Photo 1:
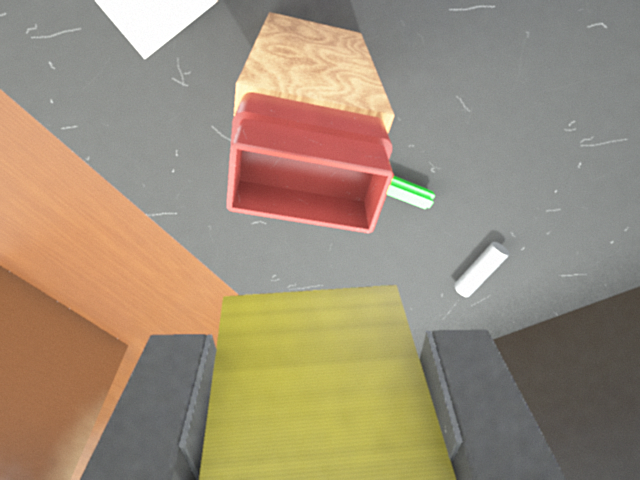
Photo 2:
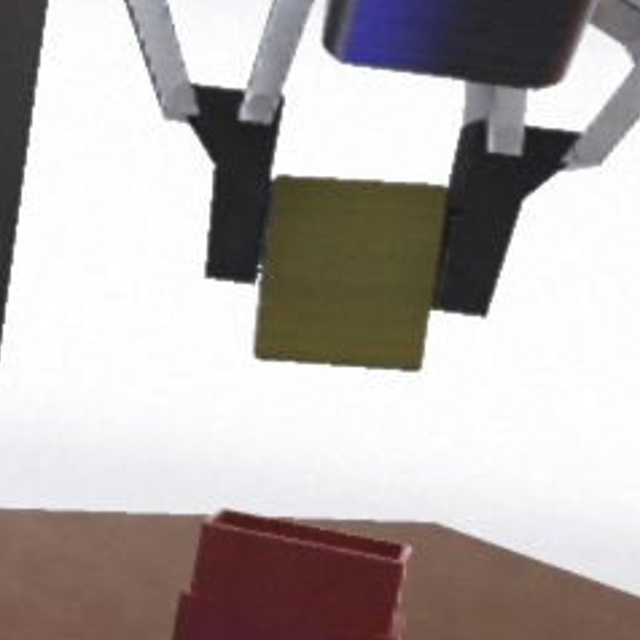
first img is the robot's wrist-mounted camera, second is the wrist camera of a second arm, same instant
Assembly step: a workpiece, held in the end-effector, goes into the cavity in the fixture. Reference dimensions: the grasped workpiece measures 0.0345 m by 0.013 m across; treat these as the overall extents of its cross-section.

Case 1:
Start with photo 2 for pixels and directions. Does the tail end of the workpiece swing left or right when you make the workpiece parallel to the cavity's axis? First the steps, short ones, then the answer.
Leading end at (333, 365)
30 mm back along its center line: (351, 220)
If it were straight, that would be at (362, 221)
The difference has a component of 11.0 px left
At about 4.95 px/mm, that's 11.0 / 4.95 = 2.2 mm
Its tail end leans asin(2.2 / 30) = 4° that way, so its leading end points right
=> right
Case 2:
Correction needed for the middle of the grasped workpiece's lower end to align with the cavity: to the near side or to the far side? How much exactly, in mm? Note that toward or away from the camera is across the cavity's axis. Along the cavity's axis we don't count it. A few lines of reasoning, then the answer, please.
Photo 2: leading end at (333, 365), cavity at (307, 533)
Photo 1: leading end at (311, 308), cavity at (307, 192)
Let g be the gap along the axis, d the offset away from photo 2's camera, and s the offset to the right in photo 2
s ≈ -1.6 mm
In photo 2 it looks 36.2 mm out along the axis: 0.98 g + 0.19 d = 36.2
In photo 1 it looks 24.2 mm out along the axis: 0.53 g + 0.84 d - 0.06 s = 24.2
Solving: g = 35.7 mm, d = 6.1 mm
=> near side, 6.1 mm
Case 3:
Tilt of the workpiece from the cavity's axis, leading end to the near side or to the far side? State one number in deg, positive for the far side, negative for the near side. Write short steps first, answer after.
If it were straight, the workpiece would be seen about 86° from end-on
It's seen about 88° from end-on
Its tail end leans 88 - 86 = 2° to the far side, so its leading end points to the near side
=> -2
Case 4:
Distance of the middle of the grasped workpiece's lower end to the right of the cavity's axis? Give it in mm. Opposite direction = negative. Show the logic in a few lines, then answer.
Leading end at (333, 365), cavity at (307, 533)
Gap along the axis ≈ 35.8 mm
Pushed straight in, it lands at (301, 527)
Its miss has a component of 7.7 px left
Scale that way ≈ 4.72 px/mm
Offset = 7.7 / 4.72 = 1.6 mm
=> -1.6
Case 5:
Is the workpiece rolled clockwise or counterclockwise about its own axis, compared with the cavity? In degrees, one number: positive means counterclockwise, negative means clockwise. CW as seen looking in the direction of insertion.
12
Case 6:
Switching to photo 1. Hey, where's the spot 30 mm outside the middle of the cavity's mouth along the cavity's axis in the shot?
(306, 268)
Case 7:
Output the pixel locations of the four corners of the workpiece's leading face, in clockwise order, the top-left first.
(228, 295), (390, 285), (385, 319), (236, 330)
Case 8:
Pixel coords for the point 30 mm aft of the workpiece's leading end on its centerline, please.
(324, 460)
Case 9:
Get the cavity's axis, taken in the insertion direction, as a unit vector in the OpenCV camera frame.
[-0.01, -0.63, 0.78]
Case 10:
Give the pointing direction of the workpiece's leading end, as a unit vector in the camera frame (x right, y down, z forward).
[-0.08, -0.65, 0.75]
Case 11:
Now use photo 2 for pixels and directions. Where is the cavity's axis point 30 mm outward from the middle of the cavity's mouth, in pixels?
(335, 395)
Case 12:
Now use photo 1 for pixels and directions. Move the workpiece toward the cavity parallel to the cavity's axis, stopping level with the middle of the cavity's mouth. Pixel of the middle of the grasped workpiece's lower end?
(311, 211)
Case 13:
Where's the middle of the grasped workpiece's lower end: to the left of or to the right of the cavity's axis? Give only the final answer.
right
